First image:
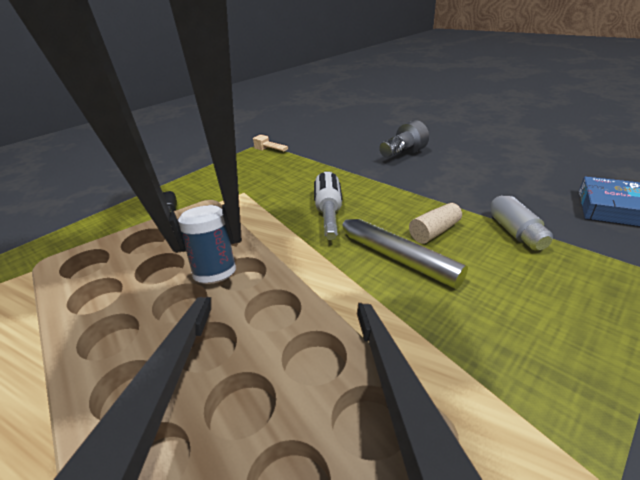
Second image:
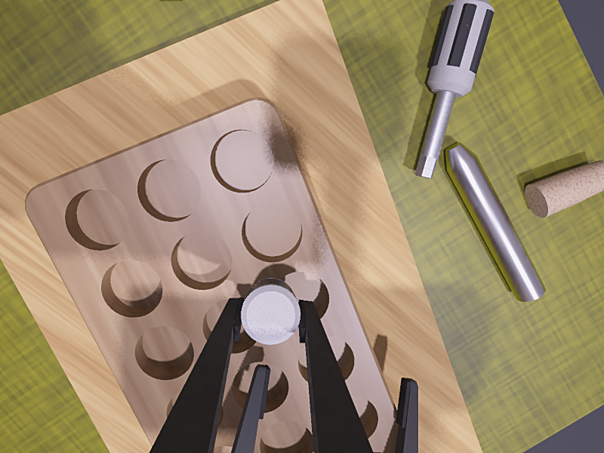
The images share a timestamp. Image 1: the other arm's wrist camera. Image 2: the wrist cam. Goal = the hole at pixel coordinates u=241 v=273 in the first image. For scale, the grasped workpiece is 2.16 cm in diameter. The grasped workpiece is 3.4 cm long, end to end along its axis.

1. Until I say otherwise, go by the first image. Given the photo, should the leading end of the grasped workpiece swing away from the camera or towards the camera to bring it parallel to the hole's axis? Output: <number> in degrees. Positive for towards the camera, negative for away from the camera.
-13

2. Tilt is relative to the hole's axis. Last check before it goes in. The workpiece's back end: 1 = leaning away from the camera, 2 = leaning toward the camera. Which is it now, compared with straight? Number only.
1

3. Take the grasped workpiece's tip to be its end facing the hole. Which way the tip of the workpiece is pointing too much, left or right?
It points too much to the left.

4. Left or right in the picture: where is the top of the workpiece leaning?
Right
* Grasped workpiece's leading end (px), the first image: (215, 275)
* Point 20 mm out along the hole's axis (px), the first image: (233, 242)
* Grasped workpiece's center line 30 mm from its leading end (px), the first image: (202, 220)
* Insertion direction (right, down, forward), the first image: [0.07, 0.81, 0.58]
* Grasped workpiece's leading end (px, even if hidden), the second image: (270, 302)
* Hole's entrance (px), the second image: (300, 299)
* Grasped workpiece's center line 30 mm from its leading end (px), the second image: (270, 313)
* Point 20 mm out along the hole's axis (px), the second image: (302, 317)
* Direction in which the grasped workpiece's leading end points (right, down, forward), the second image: [-0.07, 0.03, 1.00]
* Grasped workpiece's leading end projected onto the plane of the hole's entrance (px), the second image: (271, 300)
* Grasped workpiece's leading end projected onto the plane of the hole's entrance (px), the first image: (216, 278)
